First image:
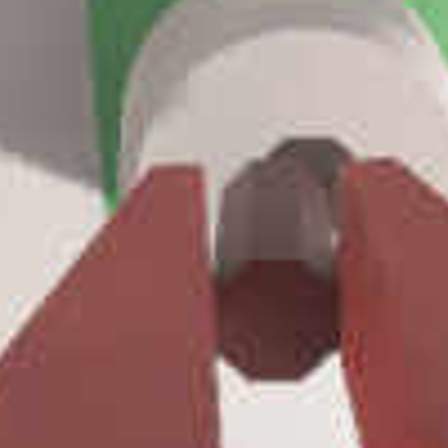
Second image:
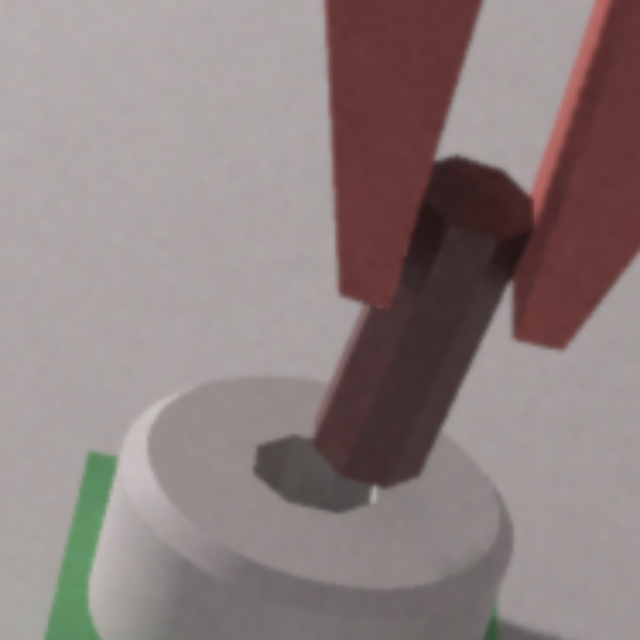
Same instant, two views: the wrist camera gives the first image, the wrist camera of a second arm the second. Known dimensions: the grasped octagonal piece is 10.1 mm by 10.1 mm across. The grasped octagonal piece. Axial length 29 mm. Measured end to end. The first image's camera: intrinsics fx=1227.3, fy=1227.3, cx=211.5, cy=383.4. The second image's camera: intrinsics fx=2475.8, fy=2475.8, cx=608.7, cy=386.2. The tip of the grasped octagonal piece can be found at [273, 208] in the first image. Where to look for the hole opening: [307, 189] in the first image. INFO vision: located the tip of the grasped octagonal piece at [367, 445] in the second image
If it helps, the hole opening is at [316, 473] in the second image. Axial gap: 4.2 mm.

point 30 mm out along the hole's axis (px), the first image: [343, 351]
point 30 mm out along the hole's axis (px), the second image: [401, 186]
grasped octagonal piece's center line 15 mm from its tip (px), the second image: [421, 324]
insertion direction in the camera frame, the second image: [-0.30, 0.83, 0.48]
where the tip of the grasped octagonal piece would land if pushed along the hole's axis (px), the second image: [356, 482]
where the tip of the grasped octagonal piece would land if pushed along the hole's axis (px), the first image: [270, 190]
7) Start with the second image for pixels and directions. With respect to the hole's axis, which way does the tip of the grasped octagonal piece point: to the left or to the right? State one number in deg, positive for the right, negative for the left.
-5
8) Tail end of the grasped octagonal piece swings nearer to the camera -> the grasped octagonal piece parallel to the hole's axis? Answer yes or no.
no
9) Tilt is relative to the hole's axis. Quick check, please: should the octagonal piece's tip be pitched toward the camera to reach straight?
Yes
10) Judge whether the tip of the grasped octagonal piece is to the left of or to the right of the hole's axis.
right
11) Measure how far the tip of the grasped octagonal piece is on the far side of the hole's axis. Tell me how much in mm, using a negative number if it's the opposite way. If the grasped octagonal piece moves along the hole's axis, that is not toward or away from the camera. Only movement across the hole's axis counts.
0.4
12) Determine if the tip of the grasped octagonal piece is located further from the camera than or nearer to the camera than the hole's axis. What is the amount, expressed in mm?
0.4 mm further
